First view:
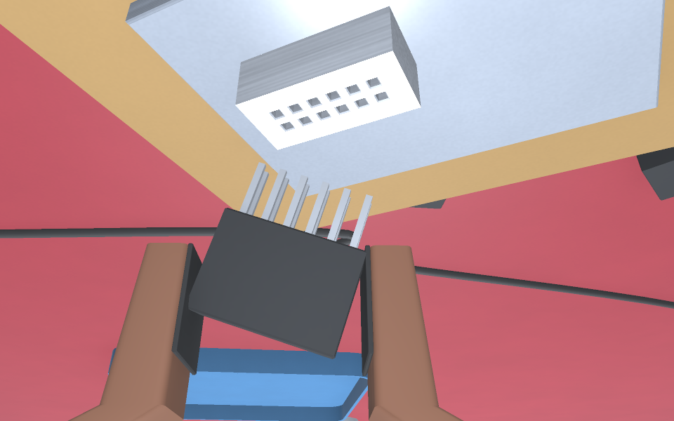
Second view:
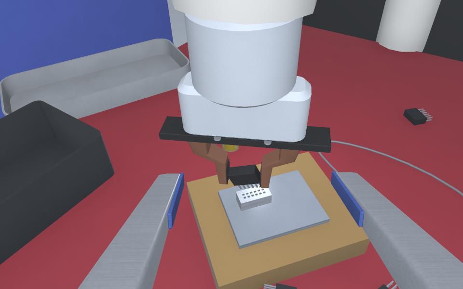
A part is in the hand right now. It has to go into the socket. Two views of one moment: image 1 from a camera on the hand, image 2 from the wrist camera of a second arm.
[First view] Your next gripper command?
Swing the part's tail end 18 deg right and 13 deg closer to the camera, pivoting on its leading end. Roll it 27 deg counterclockwise, as seen from its tail end. Shift the part 1.8 mm right and 3.5 mm closer to the camera. Then slide it straight in.
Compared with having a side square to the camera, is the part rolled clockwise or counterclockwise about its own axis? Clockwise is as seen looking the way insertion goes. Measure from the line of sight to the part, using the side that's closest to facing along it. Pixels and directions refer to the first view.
counterclockwise
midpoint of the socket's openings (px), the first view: (328, 106)
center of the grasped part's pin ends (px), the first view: (315, 184)
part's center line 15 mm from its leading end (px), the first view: (284, 273)
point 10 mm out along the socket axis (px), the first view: (327, 155)
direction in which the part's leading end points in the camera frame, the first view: [0.31, -0.91, 0.29]
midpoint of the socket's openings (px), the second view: (253, 193)
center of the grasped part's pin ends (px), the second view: (251, 185)
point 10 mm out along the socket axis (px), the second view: (253, 185)
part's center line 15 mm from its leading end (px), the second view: (245, 176)
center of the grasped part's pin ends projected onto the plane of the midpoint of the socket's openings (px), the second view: (251, 196)
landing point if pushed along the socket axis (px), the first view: (317, 119)
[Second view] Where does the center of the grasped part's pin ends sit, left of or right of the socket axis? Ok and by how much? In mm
2.1 mm left
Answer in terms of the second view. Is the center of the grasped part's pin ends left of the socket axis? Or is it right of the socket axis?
left
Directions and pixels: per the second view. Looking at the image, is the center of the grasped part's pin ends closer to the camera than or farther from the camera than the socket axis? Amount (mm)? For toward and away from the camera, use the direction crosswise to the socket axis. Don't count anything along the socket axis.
3.3 mm closer
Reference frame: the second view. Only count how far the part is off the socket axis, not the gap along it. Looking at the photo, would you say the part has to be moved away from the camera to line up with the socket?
Yes
